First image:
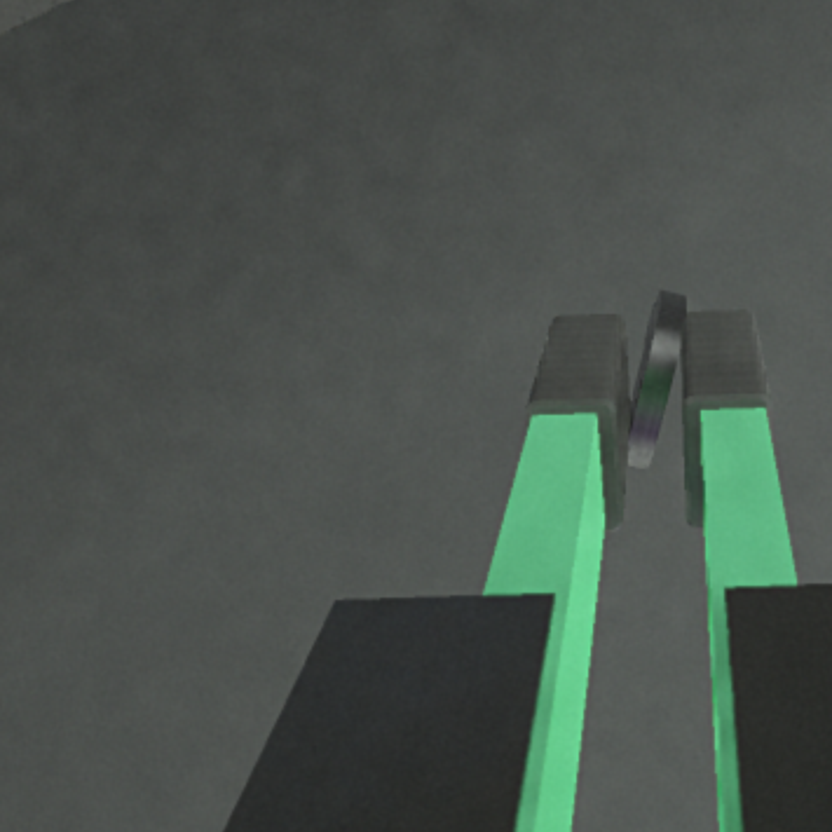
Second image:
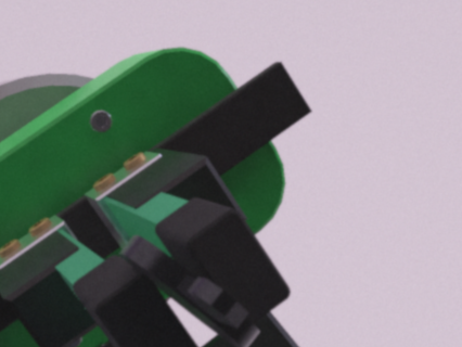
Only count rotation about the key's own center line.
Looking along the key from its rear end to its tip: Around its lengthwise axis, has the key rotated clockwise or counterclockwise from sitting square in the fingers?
clockwise

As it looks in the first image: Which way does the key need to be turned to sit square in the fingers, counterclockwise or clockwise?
counterclockwise

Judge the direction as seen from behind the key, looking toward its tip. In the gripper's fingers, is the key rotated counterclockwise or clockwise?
clockwise
